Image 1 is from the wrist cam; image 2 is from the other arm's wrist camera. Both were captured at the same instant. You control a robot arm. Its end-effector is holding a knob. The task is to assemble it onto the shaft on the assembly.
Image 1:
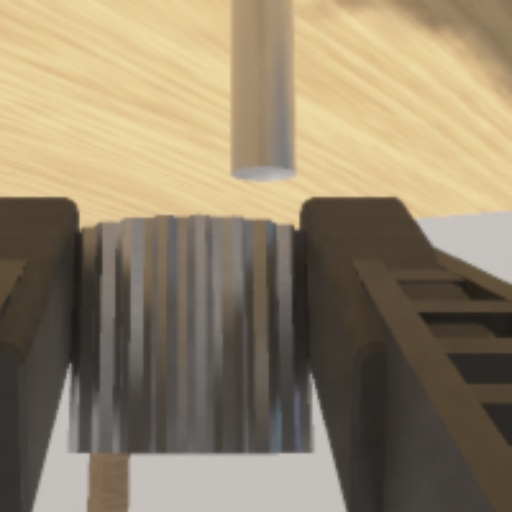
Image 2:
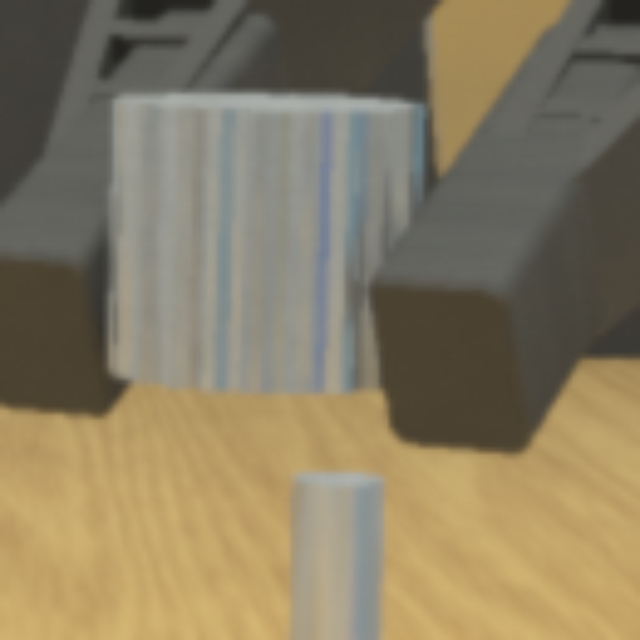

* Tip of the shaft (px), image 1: (263,174)
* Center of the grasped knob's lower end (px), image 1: (190,235)
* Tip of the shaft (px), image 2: (338,478)
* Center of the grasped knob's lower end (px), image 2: (261,374)
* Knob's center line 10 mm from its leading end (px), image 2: (265,234)
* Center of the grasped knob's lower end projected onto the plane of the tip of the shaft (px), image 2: (259,466)
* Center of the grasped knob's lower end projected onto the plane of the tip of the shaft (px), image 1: (191,167)

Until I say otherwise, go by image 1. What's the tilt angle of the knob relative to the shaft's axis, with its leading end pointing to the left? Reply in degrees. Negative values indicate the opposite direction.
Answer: 0.6

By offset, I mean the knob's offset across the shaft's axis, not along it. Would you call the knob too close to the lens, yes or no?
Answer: Yes

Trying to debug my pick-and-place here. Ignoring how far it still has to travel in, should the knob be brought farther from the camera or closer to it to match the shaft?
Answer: Farther
